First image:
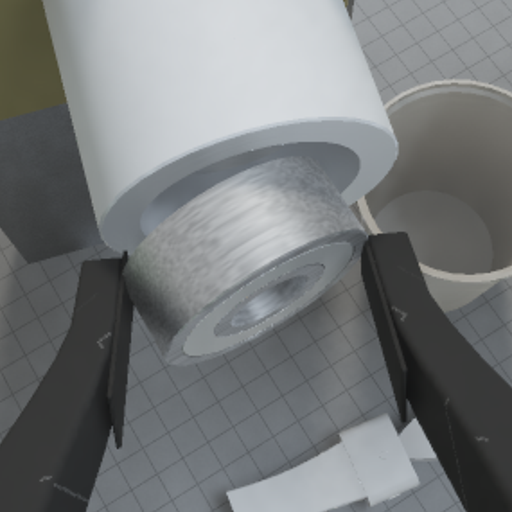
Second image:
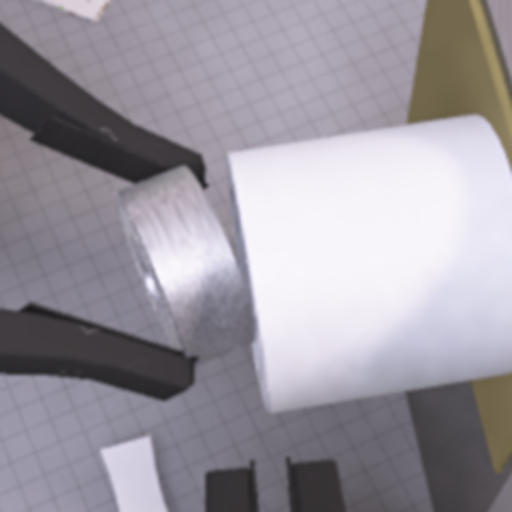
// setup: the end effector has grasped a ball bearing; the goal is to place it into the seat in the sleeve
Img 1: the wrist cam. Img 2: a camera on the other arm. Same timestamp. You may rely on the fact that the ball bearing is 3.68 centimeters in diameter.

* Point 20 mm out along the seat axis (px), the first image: (287, 311)
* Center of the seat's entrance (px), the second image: (246, 285)

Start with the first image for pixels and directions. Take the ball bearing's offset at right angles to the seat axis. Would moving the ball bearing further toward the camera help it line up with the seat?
No

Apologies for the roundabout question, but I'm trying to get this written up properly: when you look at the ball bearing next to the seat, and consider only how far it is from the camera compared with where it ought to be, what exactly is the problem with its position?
It's too close to the camera
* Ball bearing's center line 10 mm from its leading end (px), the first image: (256, 279)
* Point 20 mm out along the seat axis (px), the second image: (145, 301)
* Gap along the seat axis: 5 mm
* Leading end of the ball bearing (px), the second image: (217, 256)

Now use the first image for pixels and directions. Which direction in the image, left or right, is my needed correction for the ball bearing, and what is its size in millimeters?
Right, 6 mm
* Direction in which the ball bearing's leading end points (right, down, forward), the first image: [-0.51, -0.79, 0.34]
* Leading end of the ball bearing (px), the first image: (224, 228)
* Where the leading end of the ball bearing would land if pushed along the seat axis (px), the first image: (216, 201)
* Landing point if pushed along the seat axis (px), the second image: (241, 252)

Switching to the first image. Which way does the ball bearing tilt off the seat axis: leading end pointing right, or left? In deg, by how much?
14 degrees left

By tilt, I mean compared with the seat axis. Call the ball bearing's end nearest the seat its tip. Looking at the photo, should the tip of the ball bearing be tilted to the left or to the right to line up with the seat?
To the right.
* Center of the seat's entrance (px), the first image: (251, 198)
